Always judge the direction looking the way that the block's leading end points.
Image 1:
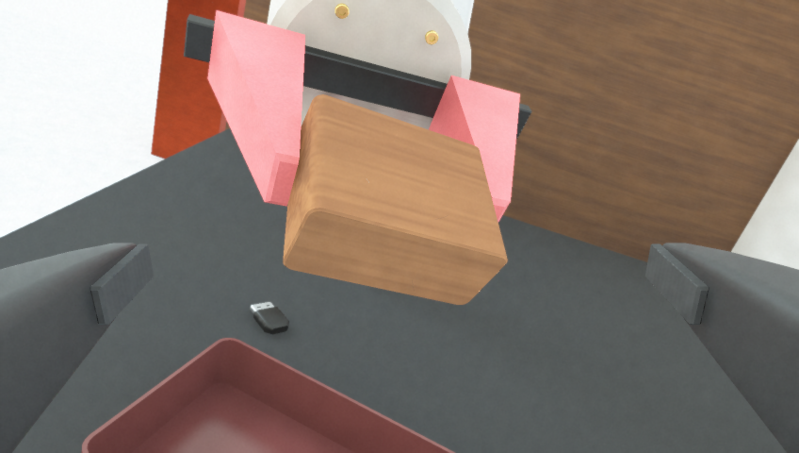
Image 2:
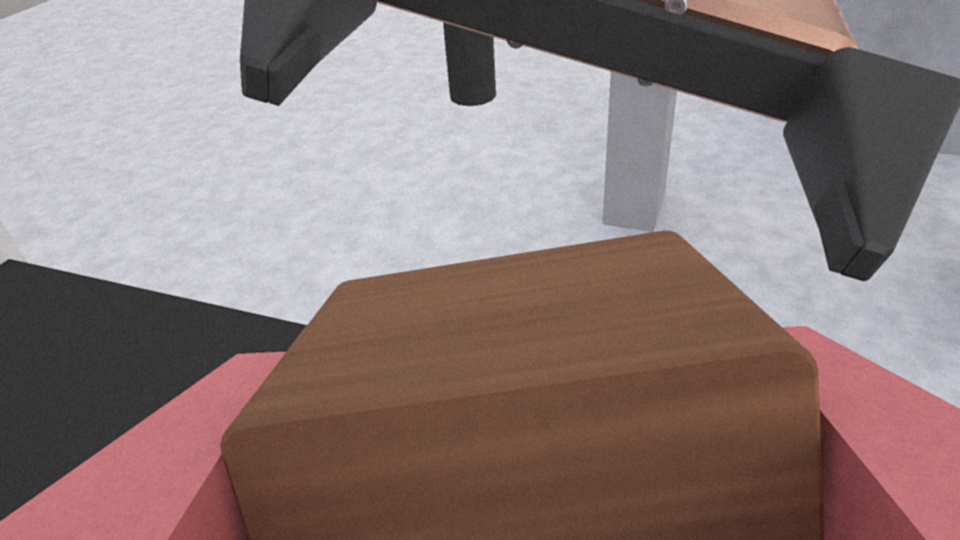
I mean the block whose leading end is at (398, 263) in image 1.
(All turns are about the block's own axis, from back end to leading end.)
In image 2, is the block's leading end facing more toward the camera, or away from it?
away

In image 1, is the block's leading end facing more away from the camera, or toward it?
toward

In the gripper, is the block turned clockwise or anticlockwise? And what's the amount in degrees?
6° anticlockwise

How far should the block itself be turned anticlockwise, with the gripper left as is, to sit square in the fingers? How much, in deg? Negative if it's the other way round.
-6
